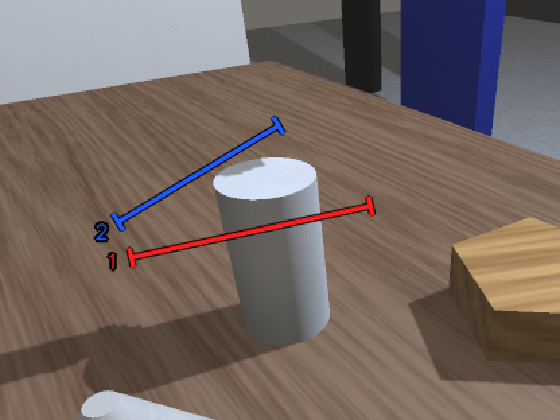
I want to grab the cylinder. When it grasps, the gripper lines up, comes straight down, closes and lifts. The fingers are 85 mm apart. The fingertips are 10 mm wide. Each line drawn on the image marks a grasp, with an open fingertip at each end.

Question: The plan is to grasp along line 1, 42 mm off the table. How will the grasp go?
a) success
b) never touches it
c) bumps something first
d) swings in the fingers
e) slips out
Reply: a
